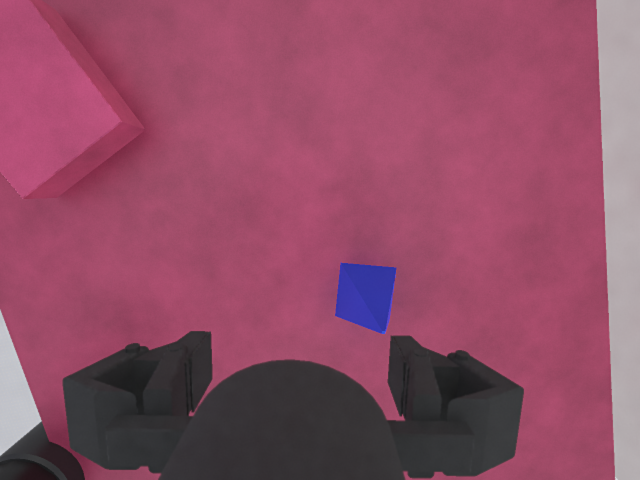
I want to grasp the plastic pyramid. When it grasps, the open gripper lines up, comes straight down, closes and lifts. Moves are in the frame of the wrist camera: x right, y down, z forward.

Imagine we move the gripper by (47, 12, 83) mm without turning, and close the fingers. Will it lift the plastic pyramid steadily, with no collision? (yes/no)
yes

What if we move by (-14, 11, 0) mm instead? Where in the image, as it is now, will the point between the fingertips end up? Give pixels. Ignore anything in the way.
(268, 382)

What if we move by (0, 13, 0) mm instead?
(300, 387)
